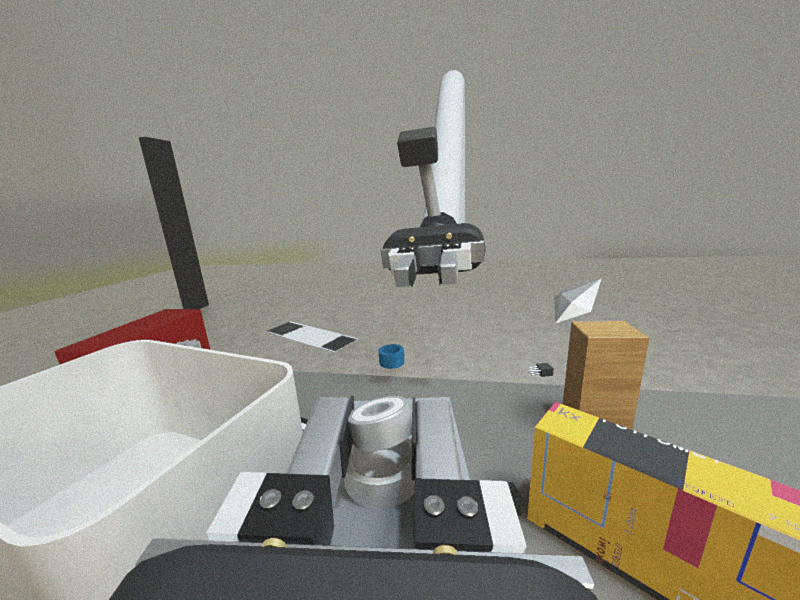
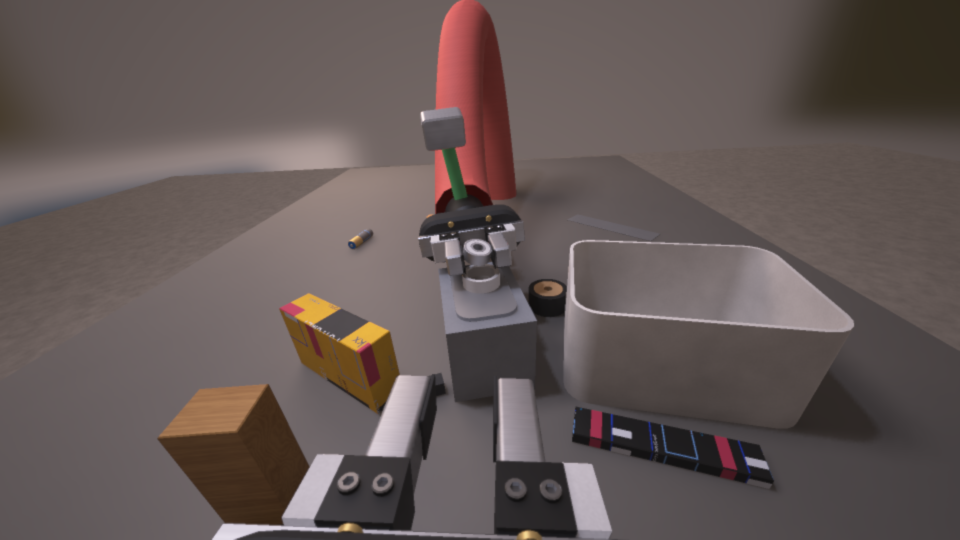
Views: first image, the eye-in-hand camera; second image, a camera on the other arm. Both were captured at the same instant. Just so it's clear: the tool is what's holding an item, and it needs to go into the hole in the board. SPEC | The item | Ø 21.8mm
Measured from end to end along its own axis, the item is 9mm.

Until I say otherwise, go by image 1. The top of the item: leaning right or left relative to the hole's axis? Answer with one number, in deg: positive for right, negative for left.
-9.1
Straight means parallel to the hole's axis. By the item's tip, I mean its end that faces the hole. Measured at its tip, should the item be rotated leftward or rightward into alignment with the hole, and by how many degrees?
Leftward, 9.1°
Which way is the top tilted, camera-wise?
Away from the camera.
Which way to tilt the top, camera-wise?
Toward the camera.
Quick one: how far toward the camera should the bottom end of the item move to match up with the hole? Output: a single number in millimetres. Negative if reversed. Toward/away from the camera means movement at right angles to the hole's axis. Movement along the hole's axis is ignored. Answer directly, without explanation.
-5
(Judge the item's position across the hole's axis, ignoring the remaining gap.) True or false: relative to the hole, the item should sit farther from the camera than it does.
True
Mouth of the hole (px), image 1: (381, 451)
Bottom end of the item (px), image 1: (384, 434)
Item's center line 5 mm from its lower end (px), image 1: (380, 420)
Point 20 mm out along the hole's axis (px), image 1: (377, 405)
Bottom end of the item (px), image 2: (476, 256)
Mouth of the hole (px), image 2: (480, 272)
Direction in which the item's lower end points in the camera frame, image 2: [-0.17, 0.74, 0.65]
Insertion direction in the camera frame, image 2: [0.05, 0.87, 0.49]
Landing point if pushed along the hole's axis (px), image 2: (477, 269)
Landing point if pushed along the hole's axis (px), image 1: (386, 461)
